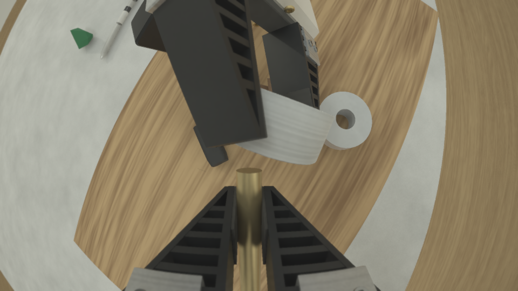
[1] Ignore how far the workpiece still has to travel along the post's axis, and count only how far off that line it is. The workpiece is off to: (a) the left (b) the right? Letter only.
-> b
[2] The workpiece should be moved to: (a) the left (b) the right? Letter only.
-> a
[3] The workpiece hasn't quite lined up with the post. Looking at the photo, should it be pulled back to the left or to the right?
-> It should be pulled back to the left.
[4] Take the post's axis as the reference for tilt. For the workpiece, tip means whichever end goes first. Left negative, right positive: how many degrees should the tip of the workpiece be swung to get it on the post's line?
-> 19.0°
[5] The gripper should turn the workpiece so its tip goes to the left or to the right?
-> So the tip goes to the right.
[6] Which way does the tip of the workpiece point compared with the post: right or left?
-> Left
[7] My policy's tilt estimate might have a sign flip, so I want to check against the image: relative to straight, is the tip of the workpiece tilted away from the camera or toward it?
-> The tip is tilted away from the camera.
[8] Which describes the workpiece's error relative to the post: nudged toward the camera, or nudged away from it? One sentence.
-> It's nudged away from the camera.
